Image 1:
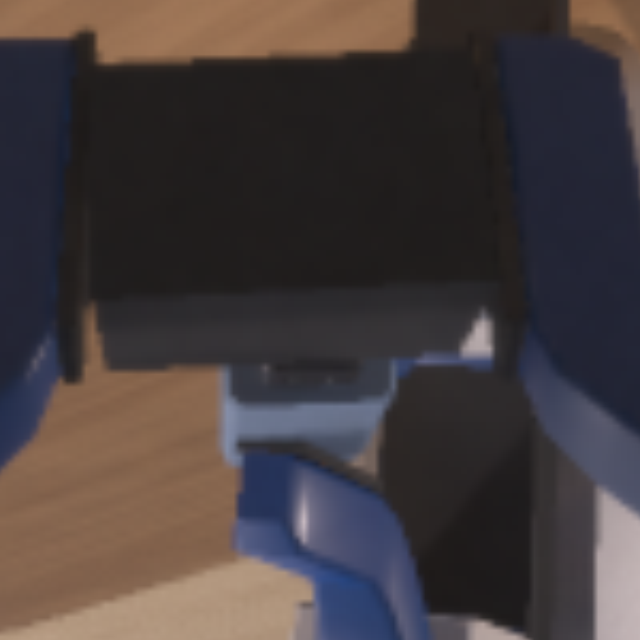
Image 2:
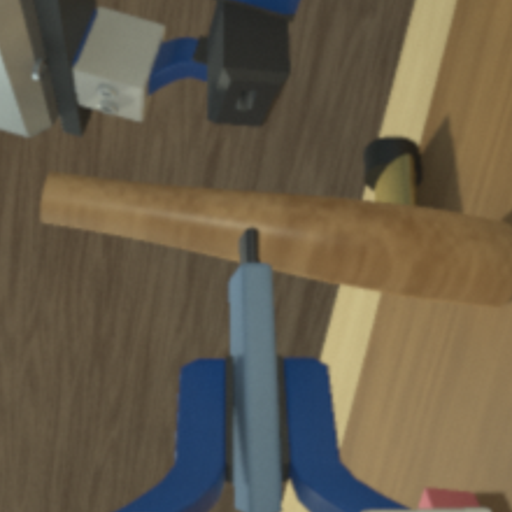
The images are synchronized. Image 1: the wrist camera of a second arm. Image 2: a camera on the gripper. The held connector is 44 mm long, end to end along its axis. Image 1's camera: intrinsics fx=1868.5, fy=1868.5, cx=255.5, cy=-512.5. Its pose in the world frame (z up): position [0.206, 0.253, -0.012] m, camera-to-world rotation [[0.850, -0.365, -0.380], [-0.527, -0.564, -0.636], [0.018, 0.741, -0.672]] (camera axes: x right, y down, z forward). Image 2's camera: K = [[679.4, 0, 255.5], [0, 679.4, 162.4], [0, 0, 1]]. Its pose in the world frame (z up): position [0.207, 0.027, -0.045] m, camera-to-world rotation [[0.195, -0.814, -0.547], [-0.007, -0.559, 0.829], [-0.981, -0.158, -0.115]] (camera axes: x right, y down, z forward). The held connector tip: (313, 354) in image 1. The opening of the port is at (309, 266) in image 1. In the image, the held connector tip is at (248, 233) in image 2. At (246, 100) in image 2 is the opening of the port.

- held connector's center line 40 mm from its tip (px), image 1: (293, 429)
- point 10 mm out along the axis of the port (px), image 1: (302, 300)
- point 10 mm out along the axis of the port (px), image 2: (247, 146)
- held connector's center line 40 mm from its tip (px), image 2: (256, 480)
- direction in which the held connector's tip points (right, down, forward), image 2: [-0.04, -0.93, 0.38]
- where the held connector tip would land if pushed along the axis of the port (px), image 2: (246, 96)
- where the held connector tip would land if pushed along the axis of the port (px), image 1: (334, 270)

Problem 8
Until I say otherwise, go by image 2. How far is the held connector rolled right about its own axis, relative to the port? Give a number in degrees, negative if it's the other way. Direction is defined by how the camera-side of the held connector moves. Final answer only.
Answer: 0

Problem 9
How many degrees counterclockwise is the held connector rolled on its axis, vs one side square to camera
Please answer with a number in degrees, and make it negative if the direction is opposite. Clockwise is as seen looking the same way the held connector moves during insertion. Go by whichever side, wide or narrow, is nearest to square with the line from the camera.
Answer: -12

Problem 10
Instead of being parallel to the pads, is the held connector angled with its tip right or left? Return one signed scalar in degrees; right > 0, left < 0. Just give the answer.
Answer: -1

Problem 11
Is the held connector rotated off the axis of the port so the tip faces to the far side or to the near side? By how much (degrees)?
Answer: 0 degrees

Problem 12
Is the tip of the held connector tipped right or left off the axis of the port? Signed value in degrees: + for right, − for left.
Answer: -1

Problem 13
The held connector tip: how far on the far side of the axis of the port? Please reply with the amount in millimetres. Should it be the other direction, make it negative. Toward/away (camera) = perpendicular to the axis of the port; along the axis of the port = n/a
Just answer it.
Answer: -1.7

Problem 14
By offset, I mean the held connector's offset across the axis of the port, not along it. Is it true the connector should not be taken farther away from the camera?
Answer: No
